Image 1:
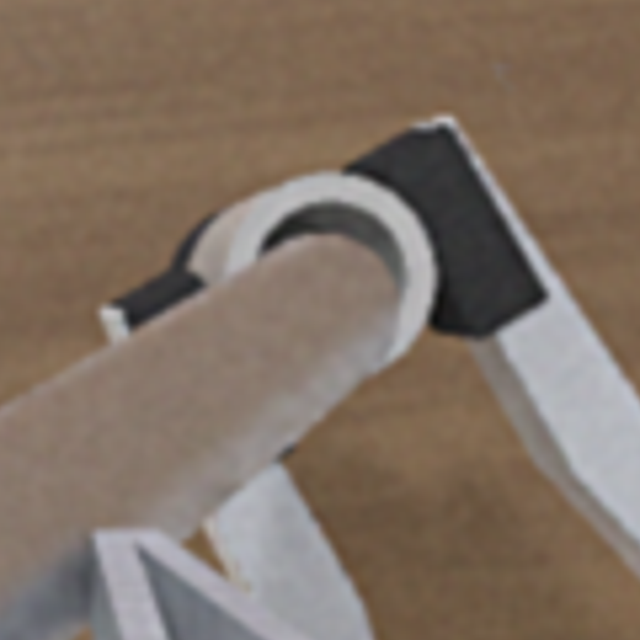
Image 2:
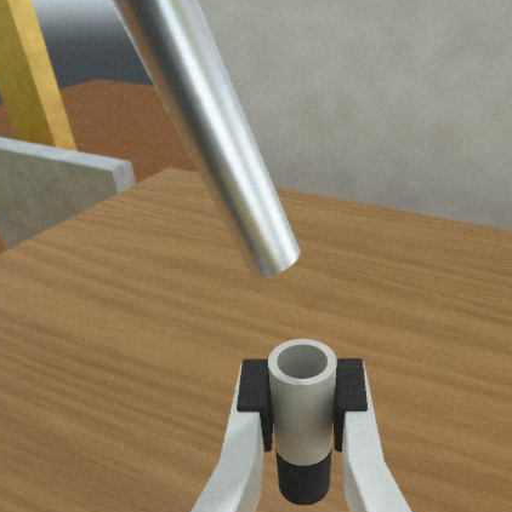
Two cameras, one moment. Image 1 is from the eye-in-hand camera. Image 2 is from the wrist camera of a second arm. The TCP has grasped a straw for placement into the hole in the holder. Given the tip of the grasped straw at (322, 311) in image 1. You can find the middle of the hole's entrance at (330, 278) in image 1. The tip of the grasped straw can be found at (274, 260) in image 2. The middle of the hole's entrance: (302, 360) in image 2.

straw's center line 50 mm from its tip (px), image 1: (155, 432)
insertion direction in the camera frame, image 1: [0.00, -0.02, 1.00]
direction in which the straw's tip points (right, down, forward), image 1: [0.31, -0.16, 0.94]
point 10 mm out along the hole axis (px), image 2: (301, 327)
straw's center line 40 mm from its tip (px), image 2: (160, 12)
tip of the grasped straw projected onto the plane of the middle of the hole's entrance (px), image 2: (280, 362)
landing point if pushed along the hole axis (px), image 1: (274, 315)

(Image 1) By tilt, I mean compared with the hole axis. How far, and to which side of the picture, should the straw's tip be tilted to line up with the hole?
18.2° to the left

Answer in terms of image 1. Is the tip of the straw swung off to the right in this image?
Yes.

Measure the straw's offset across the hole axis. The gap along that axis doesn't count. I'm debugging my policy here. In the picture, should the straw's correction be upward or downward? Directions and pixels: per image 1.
Upward

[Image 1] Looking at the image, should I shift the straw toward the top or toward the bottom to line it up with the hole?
Shift it toward the top of the image.

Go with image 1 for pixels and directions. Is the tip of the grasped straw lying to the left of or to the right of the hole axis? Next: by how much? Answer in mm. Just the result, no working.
left, 4.3 mm

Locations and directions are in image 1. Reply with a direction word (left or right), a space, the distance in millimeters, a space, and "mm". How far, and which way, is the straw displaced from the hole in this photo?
left 4.3 mm

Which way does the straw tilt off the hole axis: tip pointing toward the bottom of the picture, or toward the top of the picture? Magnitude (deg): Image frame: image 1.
up, 8.3°

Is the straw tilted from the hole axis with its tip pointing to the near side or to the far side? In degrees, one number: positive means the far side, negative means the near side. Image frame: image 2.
-3.1

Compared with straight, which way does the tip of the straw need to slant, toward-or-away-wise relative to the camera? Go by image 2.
Away from the camera
